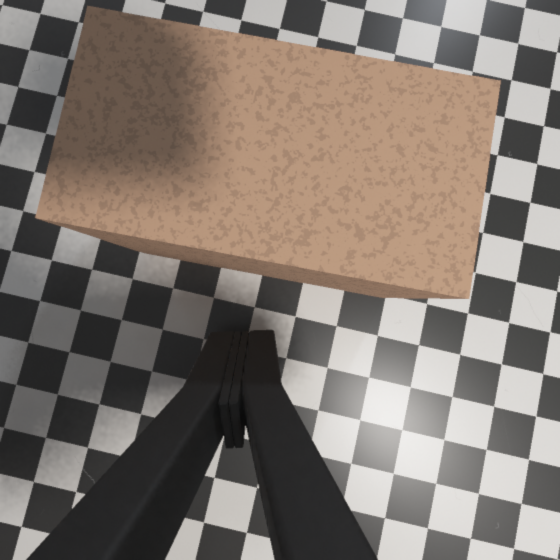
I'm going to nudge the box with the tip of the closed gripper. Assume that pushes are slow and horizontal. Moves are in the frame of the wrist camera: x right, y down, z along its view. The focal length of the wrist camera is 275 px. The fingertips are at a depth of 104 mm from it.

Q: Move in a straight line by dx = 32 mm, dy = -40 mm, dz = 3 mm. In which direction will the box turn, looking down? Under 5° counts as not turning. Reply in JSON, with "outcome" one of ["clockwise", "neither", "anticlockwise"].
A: {"outcome": "anticlockwise"}

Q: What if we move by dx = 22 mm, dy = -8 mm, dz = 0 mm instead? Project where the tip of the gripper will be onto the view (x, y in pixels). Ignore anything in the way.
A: (302, 329)

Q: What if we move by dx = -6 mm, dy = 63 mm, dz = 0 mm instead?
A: (228, 516)

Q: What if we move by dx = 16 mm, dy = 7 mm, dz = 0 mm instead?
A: (286, 370)
